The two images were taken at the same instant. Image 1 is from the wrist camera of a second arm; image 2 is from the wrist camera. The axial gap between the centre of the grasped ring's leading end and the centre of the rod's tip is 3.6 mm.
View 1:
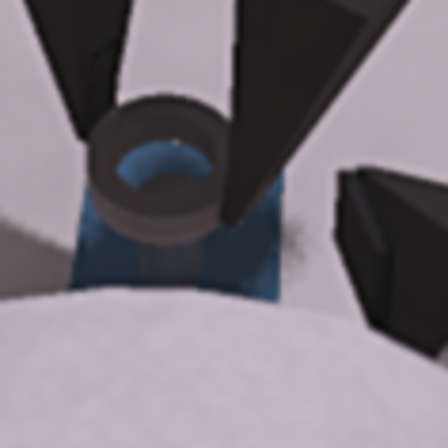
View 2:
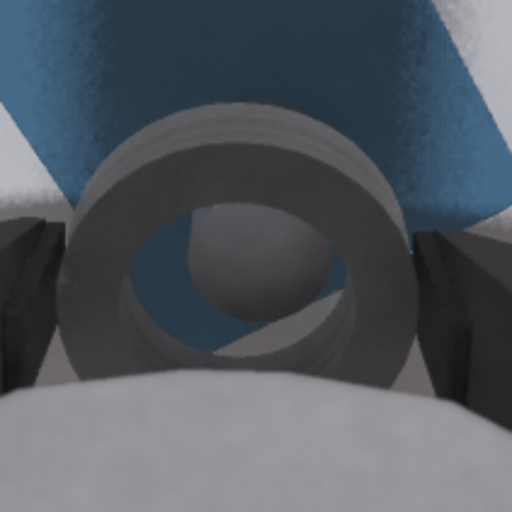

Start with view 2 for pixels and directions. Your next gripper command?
It's lined up and straight, so push it straight on.
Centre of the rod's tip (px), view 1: (169, 198)
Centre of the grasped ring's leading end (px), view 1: (164, 180)
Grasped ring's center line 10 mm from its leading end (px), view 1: (163, 156)
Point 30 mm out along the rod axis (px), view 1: (167, 121)
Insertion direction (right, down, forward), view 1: [0.02, 0.62, 0.78]
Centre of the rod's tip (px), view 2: (260, 258)
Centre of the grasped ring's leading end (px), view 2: (238, 261)
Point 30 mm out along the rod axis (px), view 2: (260, 405)
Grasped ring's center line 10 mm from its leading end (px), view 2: (237, 305)
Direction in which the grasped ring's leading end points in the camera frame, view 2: [0.00, -0.43, 0.90]
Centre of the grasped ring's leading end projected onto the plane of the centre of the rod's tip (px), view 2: (238, 246)
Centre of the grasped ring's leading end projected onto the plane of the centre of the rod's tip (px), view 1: (164, 189)
